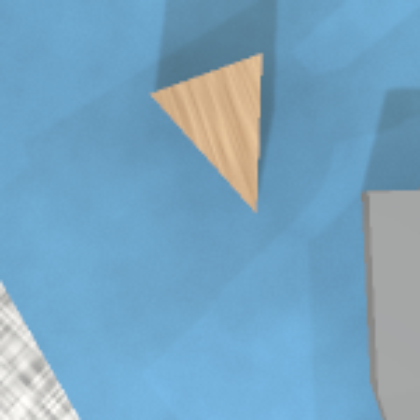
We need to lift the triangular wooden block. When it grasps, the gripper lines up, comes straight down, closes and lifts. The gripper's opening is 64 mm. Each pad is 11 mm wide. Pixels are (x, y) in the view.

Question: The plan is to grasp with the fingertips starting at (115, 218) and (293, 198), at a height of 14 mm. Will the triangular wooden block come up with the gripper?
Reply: Yes.
